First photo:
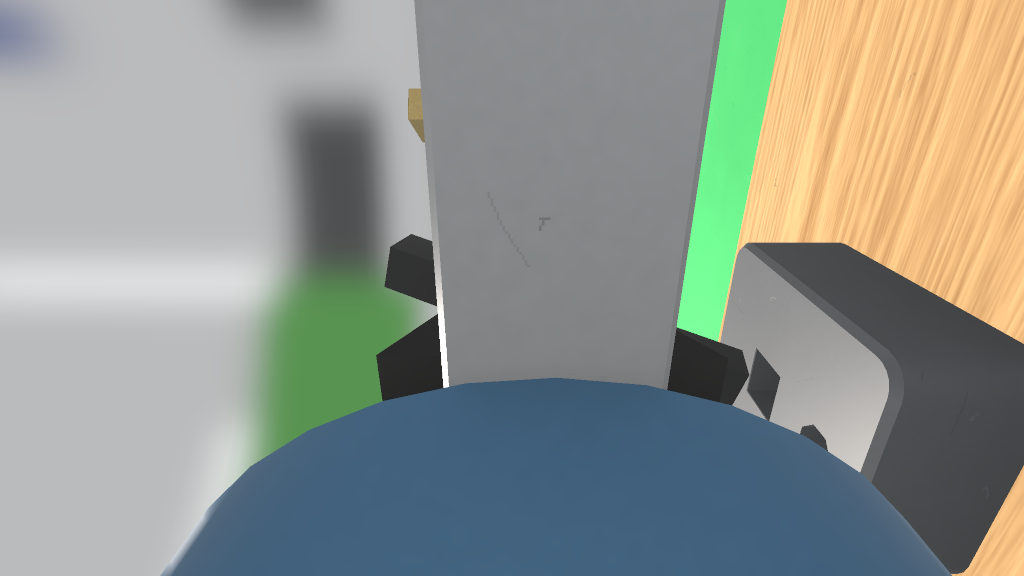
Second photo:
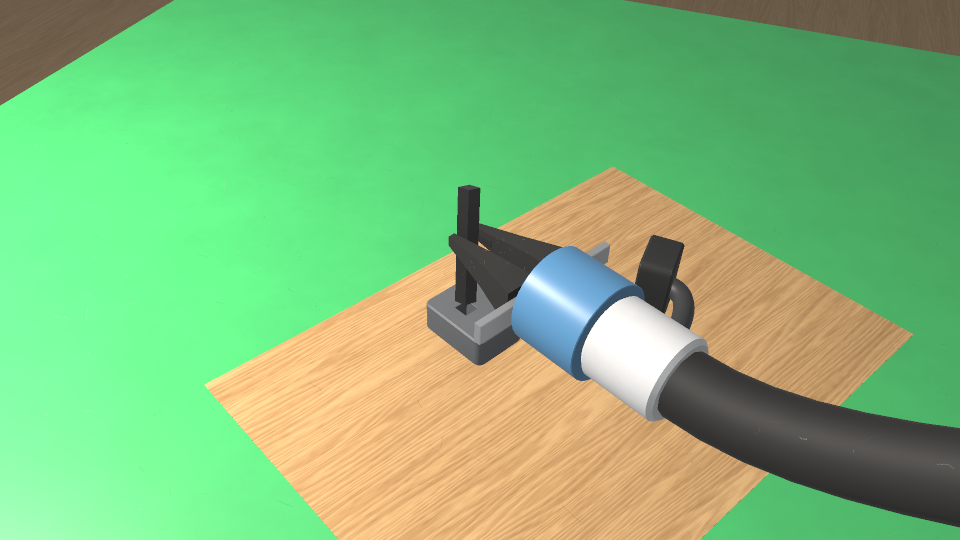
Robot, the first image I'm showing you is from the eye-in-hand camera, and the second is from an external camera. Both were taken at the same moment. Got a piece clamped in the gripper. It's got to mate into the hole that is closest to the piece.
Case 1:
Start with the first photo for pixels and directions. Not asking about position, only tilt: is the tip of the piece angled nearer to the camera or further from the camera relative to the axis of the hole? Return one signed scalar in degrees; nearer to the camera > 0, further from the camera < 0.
+4

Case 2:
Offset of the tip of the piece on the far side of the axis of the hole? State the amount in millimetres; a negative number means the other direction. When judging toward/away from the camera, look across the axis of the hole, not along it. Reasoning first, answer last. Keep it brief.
The first photo: tip at (734, 381), hole at (762, 384)
The second photo: tip at (465, 301), hole at (466, 307)
Let g be the gap along the axis, d the offset away from the first photo's camera, and s the offset downward in the first photo
s ≈ -0.6 mm
In the first photo it looks 5.7 mm out along the axis: 0.91 g + 0.42 d = 5.7
In the second photo it looks -0.7 mm across the axis (right is positive): -0.98 d - 0.2 s = -0.7
Solving: g = 5.9 mm, d = 0.8 mm
Answer: +0.8

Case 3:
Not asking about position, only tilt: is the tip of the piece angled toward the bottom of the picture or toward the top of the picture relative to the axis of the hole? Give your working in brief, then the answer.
Tip at (734, 381)
50 mm back along its center line: (532, 308)
If it were straight, that would be at (518, 379)
The difference has a component of 71.9 px toward the top of the picture
At about 4.17 px/mm, that's 71.9 / 4.17 = 17.2 mm
Its tail end leans asin(17.2 / 50) = 20° that way, so its tip points toward the bottom of the picture
Answer: down

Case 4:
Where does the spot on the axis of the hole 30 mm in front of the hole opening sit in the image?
(630, 382)

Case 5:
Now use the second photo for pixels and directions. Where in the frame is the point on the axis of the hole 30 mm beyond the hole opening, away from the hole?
(467, 277)

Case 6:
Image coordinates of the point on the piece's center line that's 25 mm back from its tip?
(466, 269)

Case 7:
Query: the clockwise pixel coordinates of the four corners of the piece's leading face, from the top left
(454, 301), (466, 297), (476, 301), (465, 305)

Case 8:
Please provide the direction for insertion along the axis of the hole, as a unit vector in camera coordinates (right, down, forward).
[-0.03, 0.77, 0.64]

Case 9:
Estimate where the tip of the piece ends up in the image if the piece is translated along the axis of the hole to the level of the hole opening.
(465, 307)

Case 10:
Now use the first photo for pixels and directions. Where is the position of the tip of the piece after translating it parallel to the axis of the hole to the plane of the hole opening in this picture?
(760, 381)

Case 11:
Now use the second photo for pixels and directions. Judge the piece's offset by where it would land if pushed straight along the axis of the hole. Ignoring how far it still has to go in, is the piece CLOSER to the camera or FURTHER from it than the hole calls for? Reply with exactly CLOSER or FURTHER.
FURTHER

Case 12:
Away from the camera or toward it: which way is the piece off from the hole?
away
